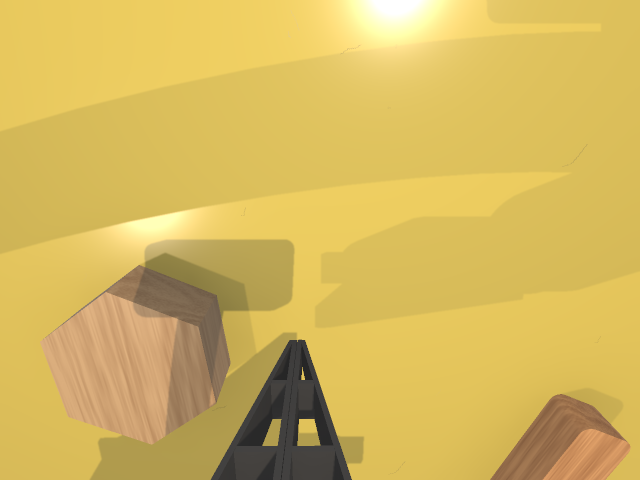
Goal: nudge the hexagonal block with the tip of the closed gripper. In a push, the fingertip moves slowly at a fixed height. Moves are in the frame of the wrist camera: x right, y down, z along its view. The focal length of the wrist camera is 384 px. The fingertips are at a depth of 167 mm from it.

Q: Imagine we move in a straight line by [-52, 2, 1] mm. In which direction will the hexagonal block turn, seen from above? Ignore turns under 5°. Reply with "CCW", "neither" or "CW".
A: neither

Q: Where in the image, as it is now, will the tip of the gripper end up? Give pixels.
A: [178, 356]

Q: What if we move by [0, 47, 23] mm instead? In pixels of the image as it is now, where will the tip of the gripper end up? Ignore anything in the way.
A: [300, 431]

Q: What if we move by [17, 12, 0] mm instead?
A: [336, 379]
